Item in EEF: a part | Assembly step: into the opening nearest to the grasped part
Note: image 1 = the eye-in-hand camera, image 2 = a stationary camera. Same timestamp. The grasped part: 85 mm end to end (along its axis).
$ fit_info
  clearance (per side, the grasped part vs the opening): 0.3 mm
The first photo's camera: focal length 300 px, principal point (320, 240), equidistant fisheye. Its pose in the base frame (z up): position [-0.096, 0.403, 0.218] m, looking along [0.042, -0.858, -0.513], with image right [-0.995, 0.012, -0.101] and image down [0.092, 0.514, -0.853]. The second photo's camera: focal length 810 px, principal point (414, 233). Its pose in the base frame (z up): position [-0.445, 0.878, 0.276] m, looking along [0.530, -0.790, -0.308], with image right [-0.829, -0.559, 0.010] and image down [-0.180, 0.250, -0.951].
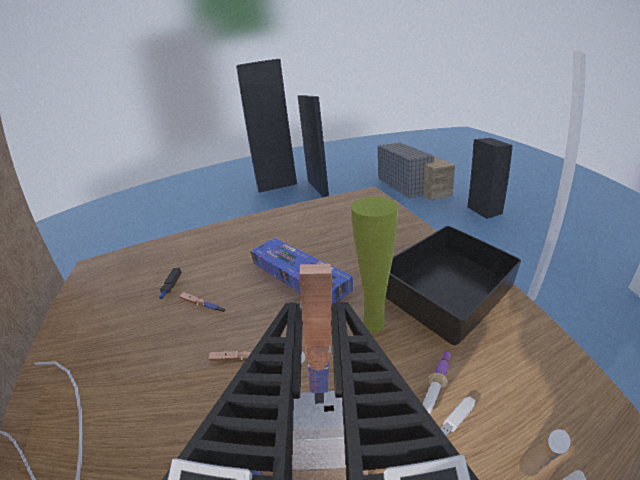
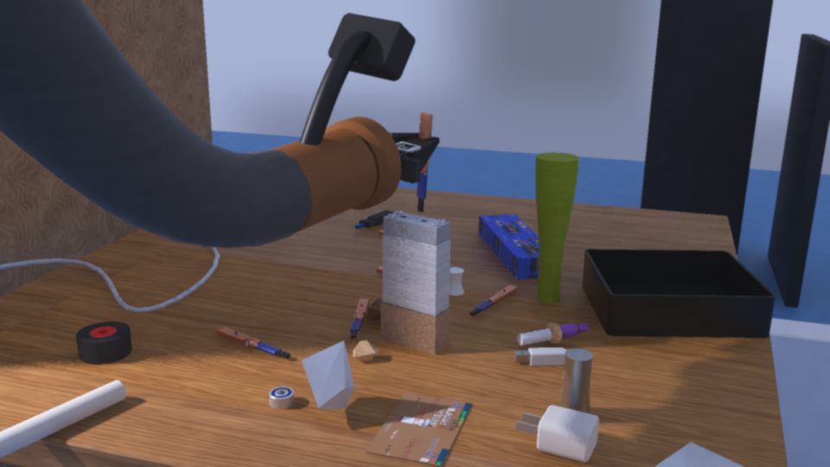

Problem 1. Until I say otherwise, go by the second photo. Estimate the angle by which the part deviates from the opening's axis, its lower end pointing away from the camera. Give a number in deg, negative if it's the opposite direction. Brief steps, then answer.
If it were straight, the part would be seen about 74° from end-on
It's seen about 69° from end-on
Its top leans 74 - 69 = 5° toward the camera, so its lower end points away from the camera
Answer: 5
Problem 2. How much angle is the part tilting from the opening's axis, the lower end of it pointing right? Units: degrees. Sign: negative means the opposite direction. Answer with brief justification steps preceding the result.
Lower end at (420, 211)
50 mm back along its center line: (424, 154)
If it were straight, that would be at (421, 153)
The difference has a component of 2.9 px right
At about 1.22 px/mm, that's 2.9 / 1.22 = 2.4 mm
Its top leans asin(2.4 / 50) = 3° that way, so its lower end points left
Answer: -3
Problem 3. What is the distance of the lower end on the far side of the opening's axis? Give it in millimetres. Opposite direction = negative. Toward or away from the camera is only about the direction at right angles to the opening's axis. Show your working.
The second photo: lower end at (420, 211), opening at (424, 220)
The first photo: lower end at (319, 401), opening at (328, 408)
Let g be the gap along the axis, d the offset away from the second photo's camera, and s the offset to the right in the second photo
s ≈ -3.1 mm
In the second photo it looks 8.1 mm out along the axis: 0.96 g + 0.29 d = 8.1
In the first photo it looks 4.4 mm out along the axis: 0.46 g + 0.8 d + 0.39 s = 4.4
Solving: g = 7.6 mm, d = 2.6 mm
Answer: 2.6
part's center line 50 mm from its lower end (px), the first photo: (317, 342)
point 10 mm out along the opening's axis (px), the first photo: (327, 399)
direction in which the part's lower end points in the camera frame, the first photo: [0.01, 0.83, 0.55]
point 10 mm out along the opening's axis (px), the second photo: (424, 209)
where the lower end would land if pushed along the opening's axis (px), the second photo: (420, 220)
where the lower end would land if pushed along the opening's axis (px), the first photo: (320, 408)
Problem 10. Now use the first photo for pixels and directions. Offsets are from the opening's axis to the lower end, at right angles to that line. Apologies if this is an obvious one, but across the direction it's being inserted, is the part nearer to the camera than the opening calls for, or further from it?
further
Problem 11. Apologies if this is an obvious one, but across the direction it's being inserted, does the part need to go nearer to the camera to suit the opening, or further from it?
nearer
